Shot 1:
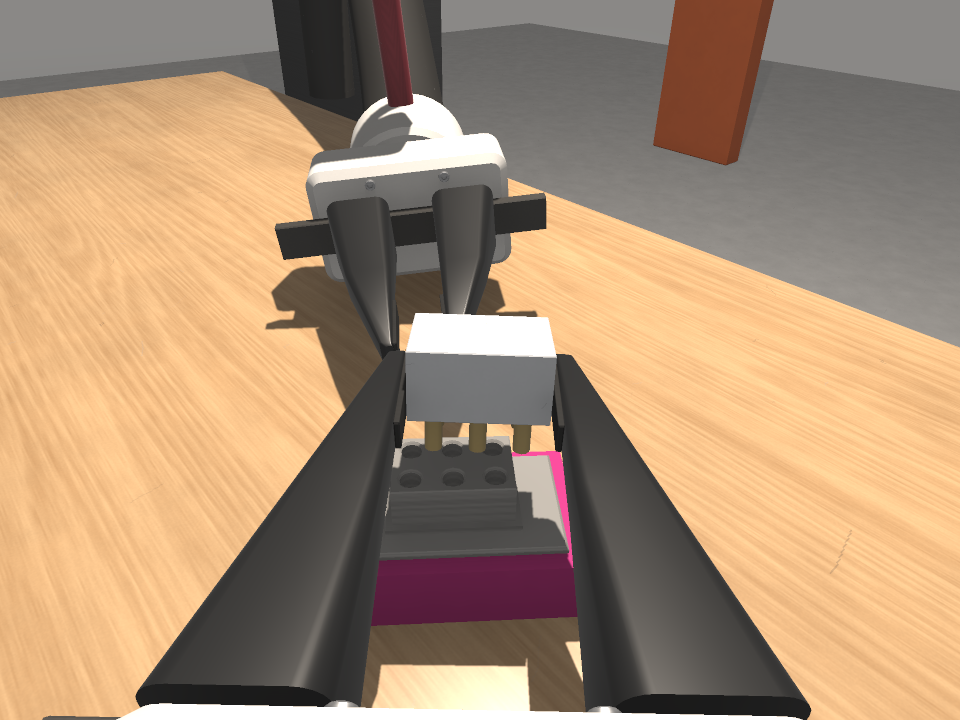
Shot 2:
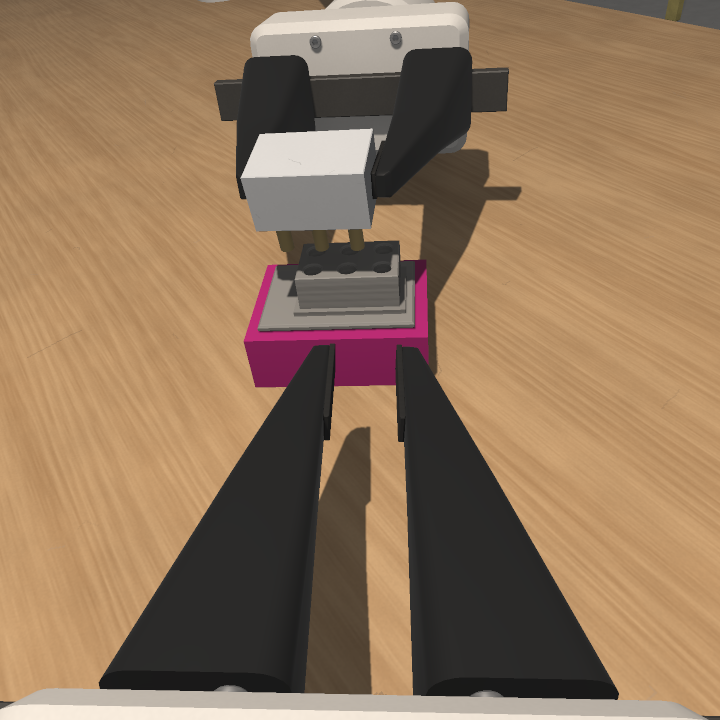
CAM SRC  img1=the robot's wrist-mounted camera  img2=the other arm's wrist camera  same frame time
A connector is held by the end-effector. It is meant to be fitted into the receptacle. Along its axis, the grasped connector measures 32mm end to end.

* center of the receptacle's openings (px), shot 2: [348, 258]
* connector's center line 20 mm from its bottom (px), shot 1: [480, 372]

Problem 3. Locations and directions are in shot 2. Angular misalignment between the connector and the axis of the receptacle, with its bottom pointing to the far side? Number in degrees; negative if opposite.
6.9

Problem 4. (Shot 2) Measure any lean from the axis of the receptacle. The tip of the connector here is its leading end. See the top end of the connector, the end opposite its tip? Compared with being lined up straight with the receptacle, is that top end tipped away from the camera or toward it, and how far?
Toward the camera, 6.9 degrees.
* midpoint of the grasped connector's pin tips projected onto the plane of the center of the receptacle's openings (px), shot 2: [328, 259]

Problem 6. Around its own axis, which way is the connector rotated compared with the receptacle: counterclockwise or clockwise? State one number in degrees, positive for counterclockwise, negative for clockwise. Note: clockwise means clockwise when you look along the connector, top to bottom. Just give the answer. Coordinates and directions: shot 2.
-4.0

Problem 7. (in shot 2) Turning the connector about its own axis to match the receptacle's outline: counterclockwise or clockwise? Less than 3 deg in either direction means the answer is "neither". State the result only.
counterclockwise
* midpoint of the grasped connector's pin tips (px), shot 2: [325, 235]
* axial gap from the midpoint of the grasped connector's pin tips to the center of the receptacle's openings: 10 mm
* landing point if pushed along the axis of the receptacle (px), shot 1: [477, 461]

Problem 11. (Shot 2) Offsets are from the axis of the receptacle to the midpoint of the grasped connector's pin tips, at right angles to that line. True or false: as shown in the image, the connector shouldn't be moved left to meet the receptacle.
True
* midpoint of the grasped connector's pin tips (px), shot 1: [477, 435]
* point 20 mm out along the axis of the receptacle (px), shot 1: [451, 407]
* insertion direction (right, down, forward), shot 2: [0.08, 0.76, 0.65]
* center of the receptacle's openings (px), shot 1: [452, 462]
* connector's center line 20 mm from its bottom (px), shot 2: [315, 185]
